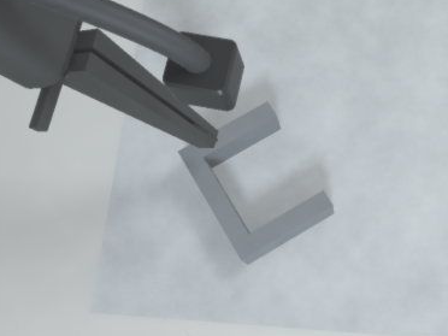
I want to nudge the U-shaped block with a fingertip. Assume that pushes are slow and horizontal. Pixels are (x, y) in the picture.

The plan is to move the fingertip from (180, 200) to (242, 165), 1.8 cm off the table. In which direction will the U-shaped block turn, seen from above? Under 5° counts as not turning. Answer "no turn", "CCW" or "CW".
CW
